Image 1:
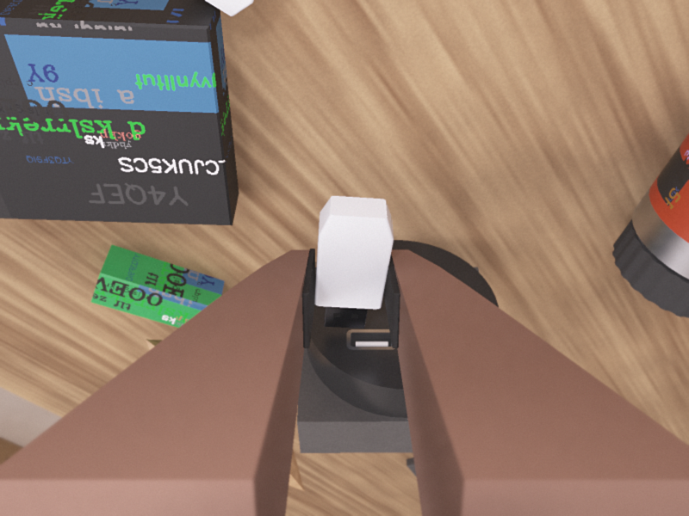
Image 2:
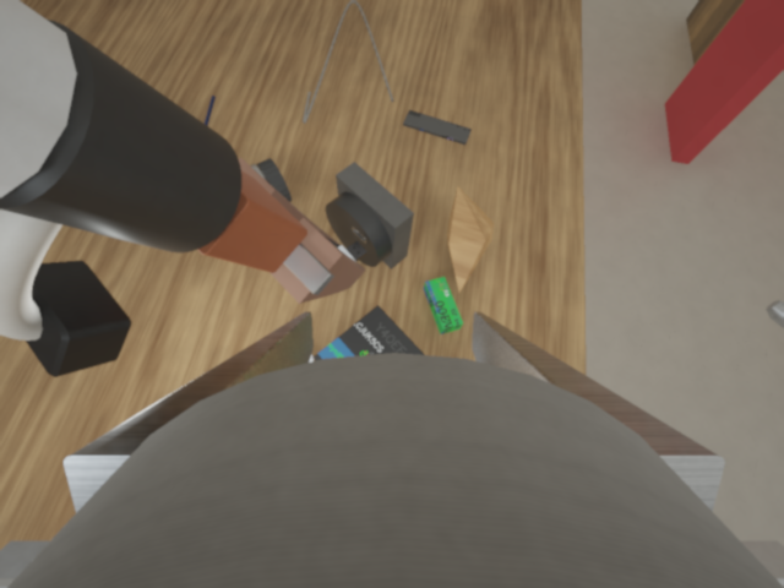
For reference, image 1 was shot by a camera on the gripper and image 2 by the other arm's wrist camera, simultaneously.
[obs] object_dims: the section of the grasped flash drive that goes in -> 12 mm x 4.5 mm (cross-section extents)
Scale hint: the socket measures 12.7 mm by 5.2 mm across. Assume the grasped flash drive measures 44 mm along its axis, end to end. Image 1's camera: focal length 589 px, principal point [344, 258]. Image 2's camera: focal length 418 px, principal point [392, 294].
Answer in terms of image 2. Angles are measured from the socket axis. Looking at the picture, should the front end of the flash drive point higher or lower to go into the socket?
higher

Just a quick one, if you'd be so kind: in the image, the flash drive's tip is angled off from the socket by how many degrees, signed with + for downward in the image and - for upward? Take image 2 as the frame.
+4°

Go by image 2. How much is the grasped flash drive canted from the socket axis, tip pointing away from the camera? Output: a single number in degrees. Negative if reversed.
-2

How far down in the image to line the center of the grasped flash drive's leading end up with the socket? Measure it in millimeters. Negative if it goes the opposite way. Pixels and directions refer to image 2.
-8.7

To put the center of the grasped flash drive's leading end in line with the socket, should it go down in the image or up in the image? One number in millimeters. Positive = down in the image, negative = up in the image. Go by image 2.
-8.7

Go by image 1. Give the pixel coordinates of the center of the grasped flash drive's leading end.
[344, 322]

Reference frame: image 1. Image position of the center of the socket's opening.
[371, 339]

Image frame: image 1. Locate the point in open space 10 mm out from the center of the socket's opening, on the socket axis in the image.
[372, 317]

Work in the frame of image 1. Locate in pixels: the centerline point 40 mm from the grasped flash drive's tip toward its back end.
[356, 219]

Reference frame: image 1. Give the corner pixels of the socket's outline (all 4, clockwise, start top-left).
[350, 332], [392, 332], [393, 346], [350, 346]

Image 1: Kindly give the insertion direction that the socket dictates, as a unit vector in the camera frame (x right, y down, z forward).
[0.00, 0.71, 0.70]

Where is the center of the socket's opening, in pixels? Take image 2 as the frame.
[359, 235]

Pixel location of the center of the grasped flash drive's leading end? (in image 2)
[362, 247]

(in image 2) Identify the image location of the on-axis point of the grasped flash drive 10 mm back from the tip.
[351, 254]

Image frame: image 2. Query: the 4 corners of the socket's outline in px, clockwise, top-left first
[353, 227], [364, 238], [365, 242], [353, 231]

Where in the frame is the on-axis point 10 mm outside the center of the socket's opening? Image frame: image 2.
[349, 242]

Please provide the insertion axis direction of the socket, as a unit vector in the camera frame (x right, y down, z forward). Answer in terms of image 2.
[0.71, -0.63, 0.31]

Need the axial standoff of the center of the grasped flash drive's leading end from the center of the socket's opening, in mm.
4.5 mm

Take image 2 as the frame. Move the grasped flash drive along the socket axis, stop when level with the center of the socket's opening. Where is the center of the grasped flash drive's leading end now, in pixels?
[366, 244]

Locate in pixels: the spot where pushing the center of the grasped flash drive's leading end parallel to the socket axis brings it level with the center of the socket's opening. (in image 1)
[344, 331]
